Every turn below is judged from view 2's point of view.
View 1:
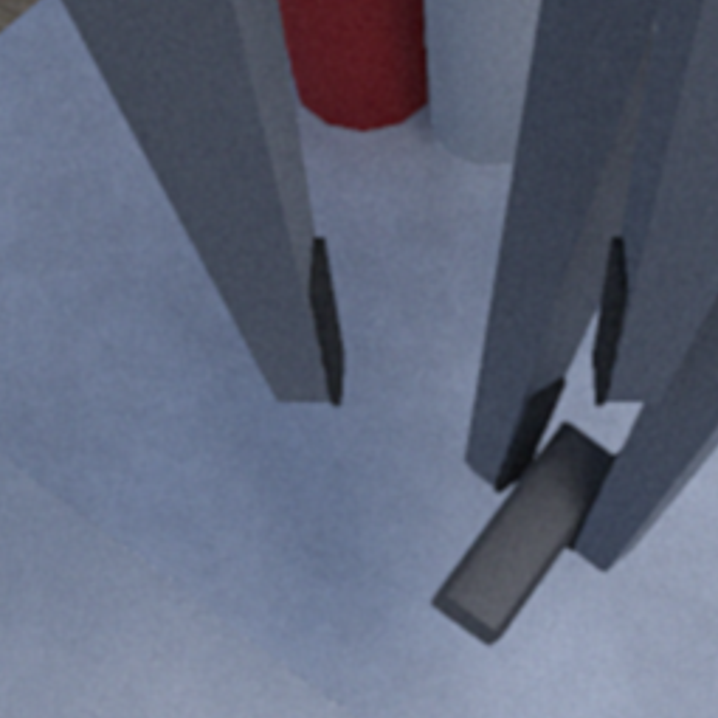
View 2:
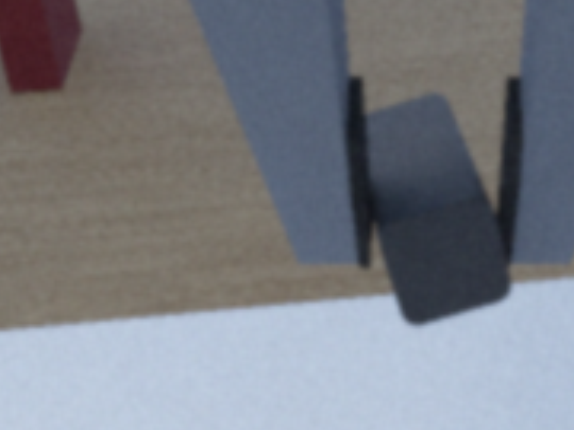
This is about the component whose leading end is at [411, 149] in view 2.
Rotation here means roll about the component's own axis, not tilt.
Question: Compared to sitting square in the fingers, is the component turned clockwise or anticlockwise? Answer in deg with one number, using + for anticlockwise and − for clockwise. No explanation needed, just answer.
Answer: +14.9
